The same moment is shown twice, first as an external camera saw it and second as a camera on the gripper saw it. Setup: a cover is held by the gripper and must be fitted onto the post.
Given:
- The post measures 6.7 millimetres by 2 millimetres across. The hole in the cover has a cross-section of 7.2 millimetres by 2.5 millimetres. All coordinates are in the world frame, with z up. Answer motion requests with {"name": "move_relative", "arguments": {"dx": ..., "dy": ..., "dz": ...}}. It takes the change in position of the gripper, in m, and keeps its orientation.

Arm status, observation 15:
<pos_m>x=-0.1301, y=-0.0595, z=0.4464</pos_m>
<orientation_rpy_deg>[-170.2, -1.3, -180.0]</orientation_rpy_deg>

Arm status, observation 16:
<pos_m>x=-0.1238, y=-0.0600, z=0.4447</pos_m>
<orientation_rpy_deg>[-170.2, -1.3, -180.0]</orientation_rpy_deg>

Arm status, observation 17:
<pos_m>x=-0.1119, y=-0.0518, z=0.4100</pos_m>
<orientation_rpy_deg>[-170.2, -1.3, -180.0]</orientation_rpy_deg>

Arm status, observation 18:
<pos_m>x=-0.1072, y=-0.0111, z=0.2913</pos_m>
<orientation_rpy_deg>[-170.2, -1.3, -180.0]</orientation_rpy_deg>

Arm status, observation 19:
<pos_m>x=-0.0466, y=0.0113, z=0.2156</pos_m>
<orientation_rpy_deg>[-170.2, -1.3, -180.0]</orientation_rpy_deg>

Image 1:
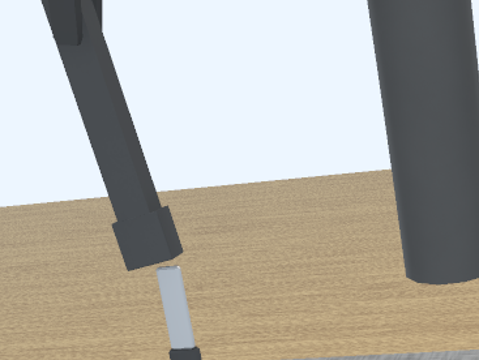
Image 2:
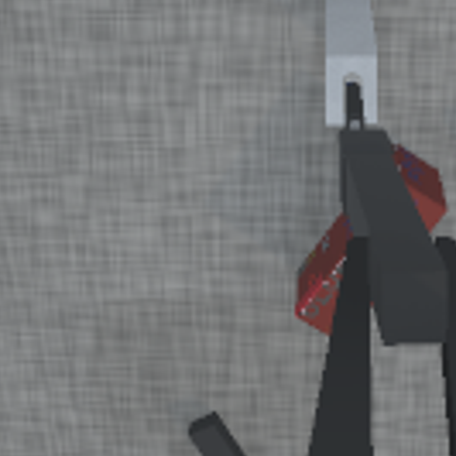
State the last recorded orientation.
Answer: [-170.2, -1.3, -180.0]
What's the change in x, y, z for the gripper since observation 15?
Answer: x=0.0835, y=0.0708, z=-0.2308
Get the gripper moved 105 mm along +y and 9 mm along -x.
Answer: {"name": "move_relative", "arguments": {"dx": -0.0090, "dy": 0.1050, "dz": 0.0000}}
